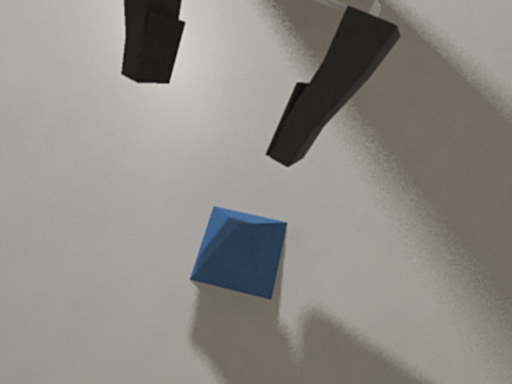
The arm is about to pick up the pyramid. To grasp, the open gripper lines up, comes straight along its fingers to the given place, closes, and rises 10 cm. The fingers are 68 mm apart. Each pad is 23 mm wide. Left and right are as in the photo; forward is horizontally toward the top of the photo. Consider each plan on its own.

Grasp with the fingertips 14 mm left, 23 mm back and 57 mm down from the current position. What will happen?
A finger hits the pyramid on the way in.

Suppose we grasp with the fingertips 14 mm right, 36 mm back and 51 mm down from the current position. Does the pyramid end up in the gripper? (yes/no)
no

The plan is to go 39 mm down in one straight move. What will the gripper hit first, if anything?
Nothing
